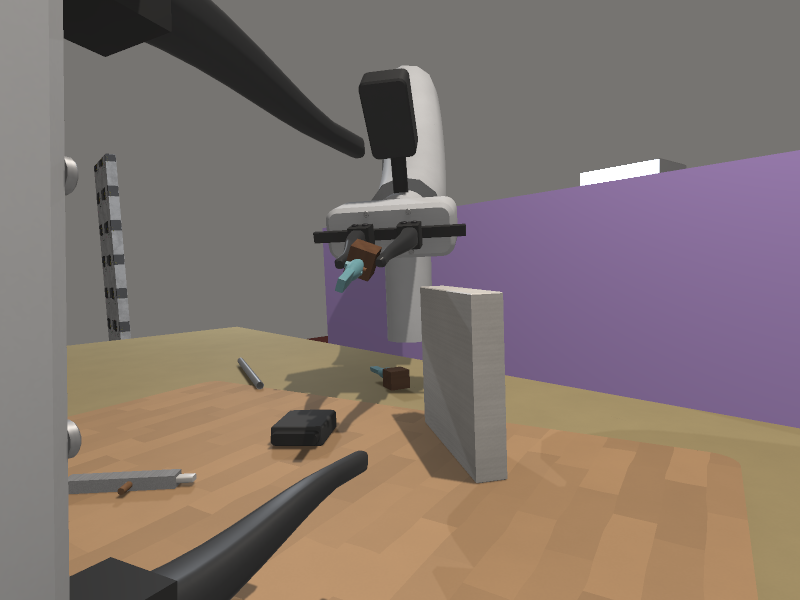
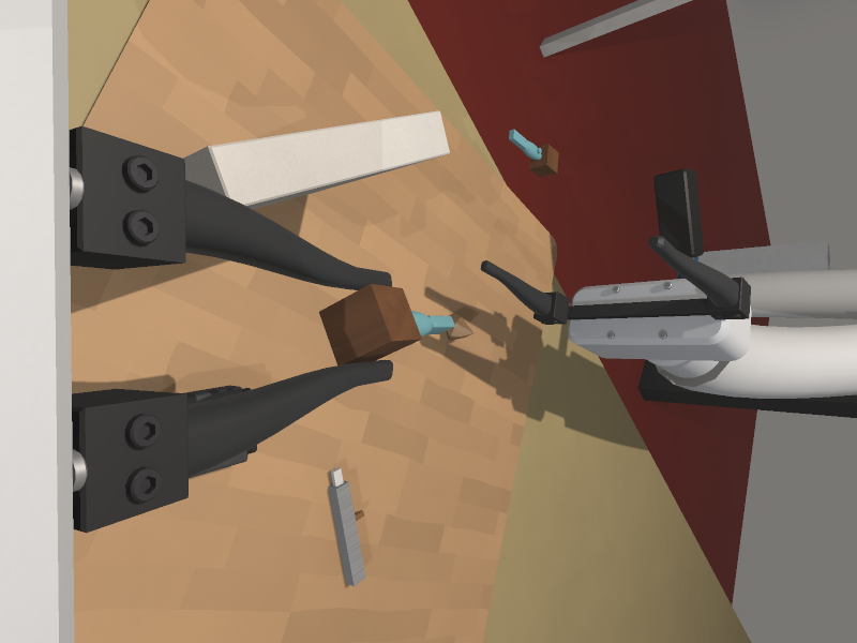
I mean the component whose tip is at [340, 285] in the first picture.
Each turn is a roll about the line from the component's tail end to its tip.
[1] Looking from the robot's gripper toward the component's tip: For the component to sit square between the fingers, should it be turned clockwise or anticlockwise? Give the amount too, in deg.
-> clockwise, 22.6 degrees
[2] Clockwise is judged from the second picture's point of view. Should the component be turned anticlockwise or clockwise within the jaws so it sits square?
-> clockwise
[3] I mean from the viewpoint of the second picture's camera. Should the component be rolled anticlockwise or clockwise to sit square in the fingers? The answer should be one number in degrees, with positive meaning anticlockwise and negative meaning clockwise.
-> -22.6
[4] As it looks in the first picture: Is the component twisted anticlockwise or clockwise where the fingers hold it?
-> clockwise
